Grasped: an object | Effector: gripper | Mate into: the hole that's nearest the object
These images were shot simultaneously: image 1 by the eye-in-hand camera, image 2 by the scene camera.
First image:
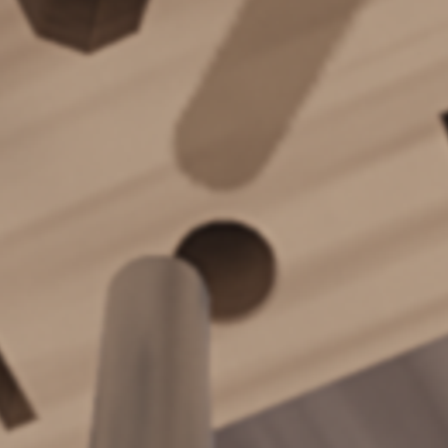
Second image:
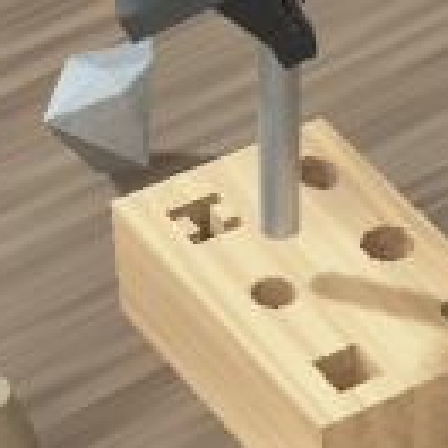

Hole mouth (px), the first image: [223, 271]
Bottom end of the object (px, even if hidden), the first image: [156, 300]
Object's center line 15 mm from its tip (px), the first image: [153, 375]
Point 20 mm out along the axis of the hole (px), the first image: [227, 370]
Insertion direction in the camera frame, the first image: [-0.01, -0.50, 0.87]
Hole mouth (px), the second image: [274, 291]
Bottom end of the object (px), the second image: [279, 229]
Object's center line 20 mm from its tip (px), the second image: [279, 149]
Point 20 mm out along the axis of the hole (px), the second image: [271, 213]
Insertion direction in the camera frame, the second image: [-0.03, 0.65, 0.76]
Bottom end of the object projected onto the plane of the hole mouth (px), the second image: [281, 272]
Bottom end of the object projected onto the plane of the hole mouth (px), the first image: [159, 248]
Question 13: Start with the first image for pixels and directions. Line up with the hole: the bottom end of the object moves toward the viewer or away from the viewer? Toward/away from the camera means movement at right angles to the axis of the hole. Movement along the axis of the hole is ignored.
Away
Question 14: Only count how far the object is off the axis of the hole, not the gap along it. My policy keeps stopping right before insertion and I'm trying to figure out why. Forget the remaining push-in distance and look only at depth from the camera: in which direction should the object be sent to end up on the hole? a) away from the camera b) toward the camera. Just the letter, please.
a
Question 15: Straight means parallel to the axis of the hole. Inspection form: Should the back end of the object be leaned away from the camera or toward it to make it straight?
The back end should be leaned 2° away from the camera.
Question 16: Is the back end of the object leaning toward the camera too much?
Yes
